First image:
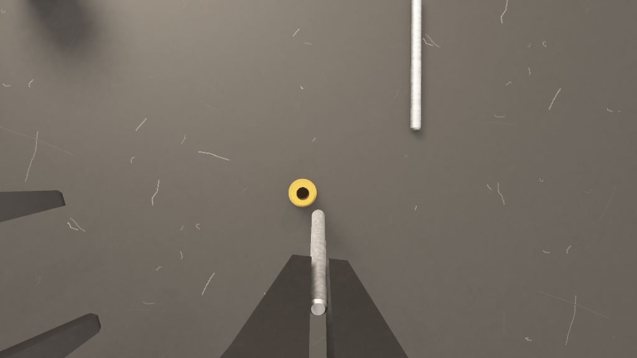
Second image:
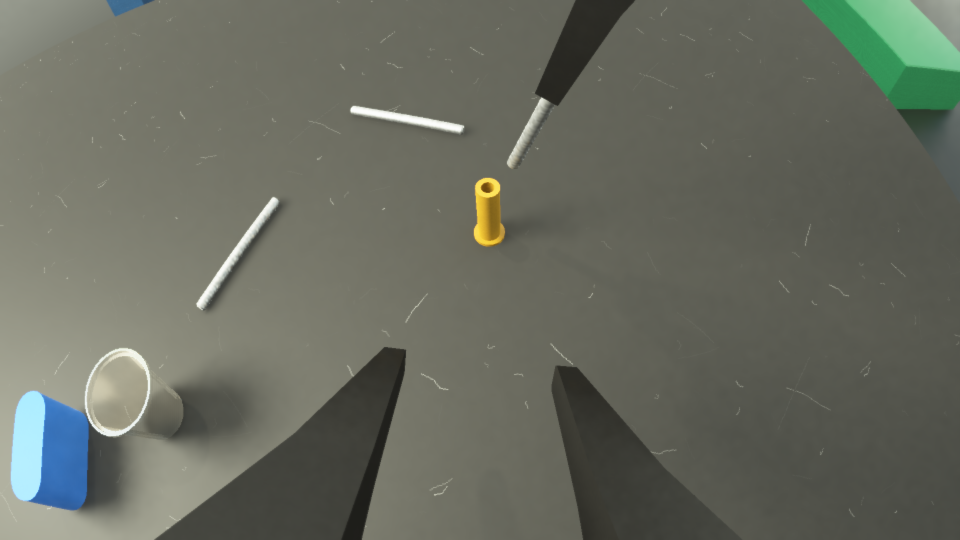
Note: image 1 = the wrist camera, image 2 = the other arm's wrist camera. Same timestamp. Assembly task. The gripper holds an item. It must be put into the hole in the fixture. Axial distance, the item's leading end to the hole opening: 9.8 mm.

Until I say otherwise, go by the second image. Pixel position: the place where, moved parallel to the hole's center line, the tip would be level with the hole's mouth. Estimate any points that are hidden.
(512, 180)
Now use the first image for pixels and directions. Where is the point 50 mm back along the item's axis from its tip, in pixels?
(318, 276)
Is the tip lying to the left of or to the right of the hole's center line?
right
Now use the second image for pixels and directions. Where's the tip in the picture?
(512, 164)
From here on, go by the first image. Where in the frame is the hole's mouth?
(302, 193)
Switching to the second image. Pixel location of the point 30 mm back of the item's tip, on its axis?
(538, 117)
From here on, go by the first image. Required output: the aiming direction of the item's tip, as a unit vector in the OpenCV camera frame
[0.00, -0.28, 0.96]
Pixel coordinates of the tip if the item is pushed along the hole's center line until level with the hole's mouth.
(317, 213)
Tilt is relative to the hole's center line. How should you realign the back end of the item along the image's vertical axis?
Tilt it up
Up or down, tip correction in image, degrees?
Down 18°
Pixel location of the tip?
(318, 215)
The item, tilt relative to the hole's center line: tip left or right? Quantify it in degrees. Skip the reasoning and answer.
right, 2 degrees
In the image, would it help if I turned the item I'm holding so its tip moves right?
No
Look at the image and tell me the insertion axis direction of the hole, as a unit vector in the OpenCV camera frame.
[-0.04, 0.02, 1.00]
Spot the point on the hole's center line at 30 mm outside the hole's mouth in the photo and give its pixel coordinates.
(303, 194)
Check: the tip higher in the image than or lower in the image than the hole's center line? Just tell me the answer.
lower
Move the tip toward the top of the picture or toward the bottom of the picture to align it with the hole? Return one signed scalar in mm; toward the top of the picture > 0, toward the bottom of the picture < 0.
8
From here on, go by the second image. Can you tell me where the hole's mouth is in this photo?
(487, 187)
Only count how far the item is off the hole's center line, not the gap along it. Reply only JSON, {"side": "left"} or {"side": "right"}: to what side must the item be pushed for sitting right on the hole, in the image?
{"side": "left"}
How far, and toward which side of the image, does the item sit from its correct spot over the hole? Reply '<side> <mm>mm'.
right 10mm
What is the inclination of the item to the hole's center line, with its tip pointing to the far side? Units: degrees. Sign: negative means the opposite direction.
7
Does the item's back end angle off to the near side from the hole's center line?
yes
